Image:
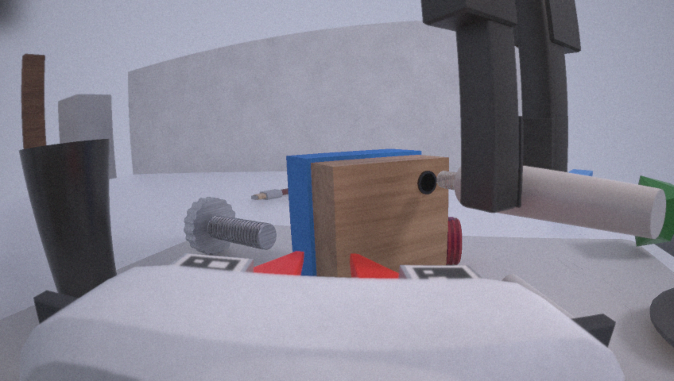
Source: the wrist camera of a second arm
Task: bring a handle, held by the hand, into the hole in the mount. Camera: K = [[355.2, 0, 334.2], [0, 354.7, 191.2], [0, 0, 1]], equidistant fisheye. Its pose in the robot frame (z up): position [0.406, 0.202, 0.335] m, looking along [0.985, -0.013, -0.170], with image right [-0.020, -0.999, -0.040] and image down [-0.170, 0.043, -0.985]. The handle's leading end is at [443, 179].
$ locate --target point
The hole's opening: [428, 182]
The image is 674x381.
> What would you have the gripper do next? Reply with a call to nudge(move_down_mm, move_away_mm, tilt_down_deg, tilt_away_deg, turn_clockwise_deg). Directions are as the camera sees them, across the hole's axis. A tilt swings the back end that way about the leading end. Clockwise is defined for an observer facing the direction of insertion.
nudge(2.7, 0.3, 1, 7, 0)

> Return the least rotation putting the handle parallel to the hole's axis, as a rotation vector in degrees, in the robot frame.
[1, -2, 7]

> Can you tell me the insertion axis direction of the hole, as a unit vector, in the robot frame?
[0.91, 0.41, 0.00]

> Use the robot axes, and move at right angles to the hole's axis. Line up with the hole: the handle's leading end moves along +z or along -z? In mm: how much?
-z, 3 mm

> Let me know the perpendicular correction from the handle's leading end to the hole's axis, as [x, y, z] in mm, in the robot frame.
[-0.1, 0.3, -2.7]

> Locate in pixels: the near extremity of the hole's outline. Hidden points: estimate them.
[421, 181]

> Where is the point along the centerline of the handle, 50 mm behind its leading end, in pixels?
[525, 191]

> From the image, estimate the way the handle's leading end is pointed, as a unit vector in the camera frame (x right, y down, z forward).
[-0.32, -0.11, 0.94]

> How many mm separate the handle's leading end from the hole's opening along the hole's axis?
10 mm

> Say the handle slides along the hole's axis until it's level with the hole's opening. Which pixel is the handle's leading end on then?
[428, 177]
